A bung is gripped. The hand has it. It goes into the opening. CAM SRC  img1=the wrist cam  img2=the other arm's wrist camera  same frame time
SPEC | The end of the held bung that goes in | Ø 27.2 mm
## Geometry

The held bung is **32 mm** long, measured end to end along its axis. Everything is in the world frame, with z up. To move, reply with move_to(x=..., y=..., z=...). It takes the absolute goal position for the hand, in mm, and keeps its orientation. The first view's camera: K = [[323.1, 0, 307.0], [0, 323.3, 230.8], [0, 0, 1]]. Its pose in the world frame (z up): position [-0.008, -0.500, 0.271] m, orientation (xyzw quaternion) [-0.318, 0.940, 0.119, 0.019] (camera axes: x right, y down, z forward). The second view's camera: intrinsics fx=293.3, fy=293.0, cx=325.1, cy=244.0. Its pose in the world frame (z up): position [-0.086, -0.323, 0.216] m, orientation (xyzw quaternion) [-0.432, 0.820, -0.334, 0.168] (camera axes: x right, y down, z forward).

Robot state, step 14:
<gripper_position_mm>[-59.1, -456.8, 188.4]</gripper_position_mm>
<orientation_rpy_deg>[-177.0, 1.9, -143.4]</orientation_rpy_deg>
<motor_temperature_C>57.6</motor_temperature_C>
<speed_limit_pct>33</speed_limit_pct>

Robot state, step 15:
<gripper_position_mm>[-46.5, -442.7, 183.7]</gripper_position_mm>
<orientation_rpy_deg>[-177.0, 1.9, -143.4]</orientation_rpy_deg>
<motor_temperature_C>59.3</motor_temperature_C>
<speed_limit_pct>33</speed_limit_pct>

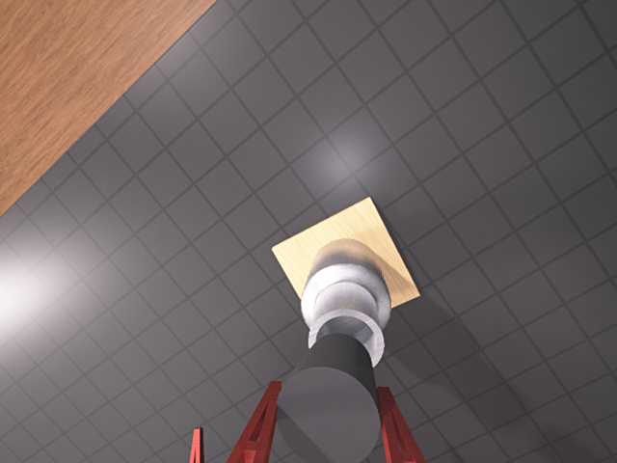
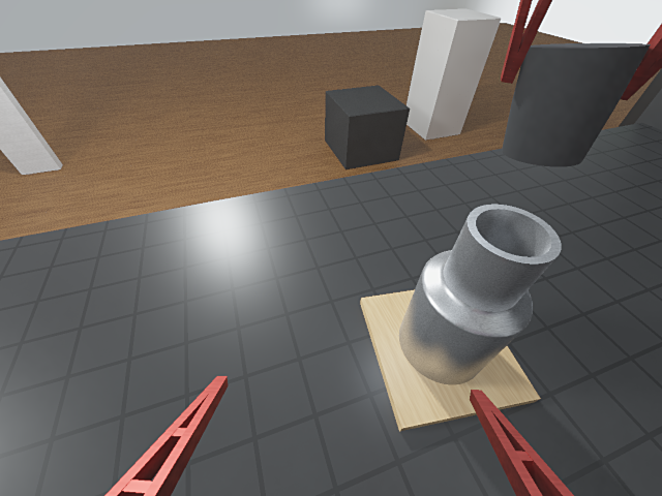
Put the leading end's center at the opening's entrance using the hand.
move_to(x=-53.8, y=-437.4, z=154.9)
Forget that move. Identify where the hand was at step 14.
[-59.1, -456.8, 188.4]
